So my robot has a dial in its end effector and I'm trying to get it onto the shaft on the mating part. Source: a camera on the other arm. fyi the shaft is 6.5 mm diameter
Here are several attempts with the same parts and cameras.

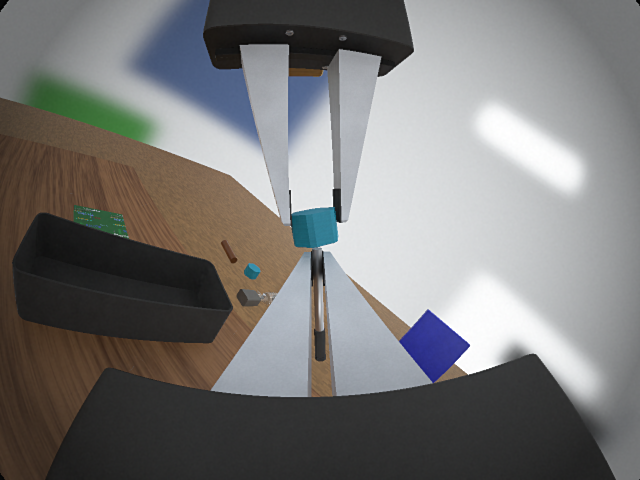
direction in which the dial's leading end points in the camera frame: [0.14, 0.96, 0.24]

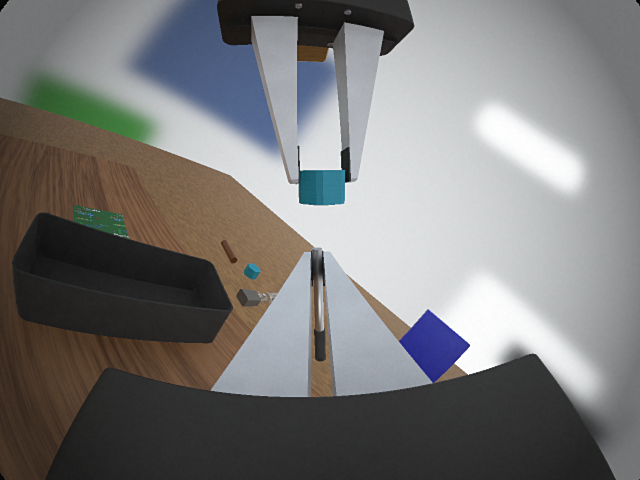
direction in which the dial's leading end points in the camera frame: [0.01, 0.95, 0.30]

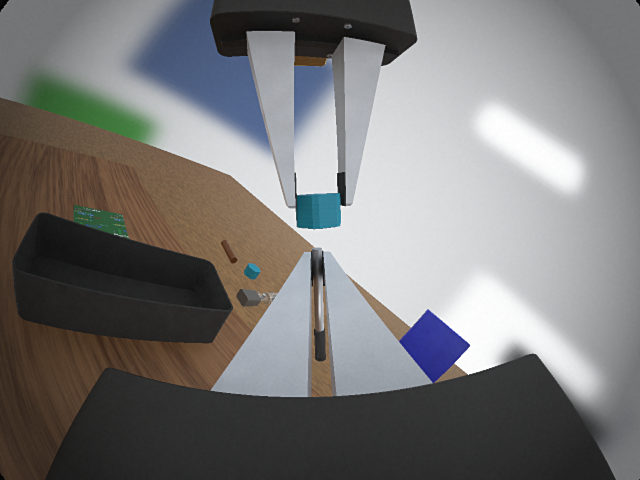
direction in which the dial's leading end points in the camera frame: [0.04, 0.97, 0.23]

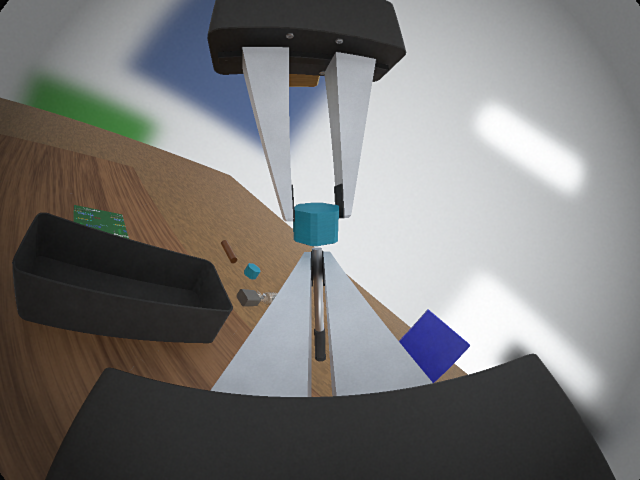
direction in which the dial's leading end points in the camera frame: [-0.02, 0.93, 0.37]

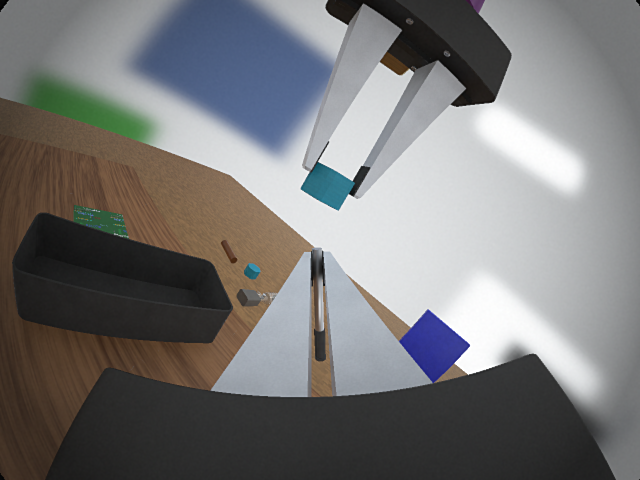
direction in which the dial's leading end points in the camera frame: [-0.49, 0.84, 0.21]

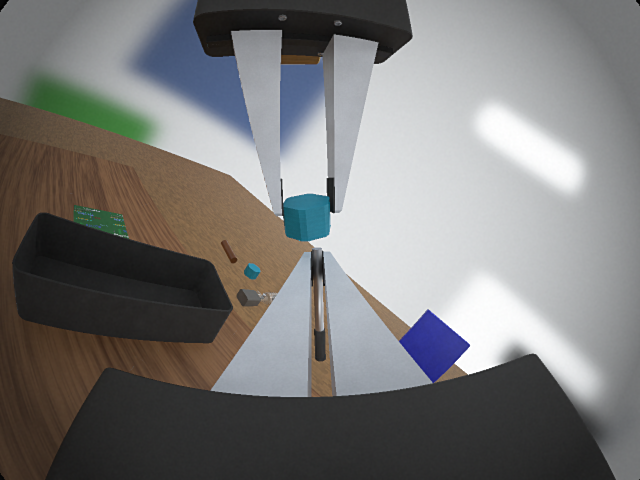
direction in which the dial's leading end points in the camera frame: [0.05, 0.88, 0.48]
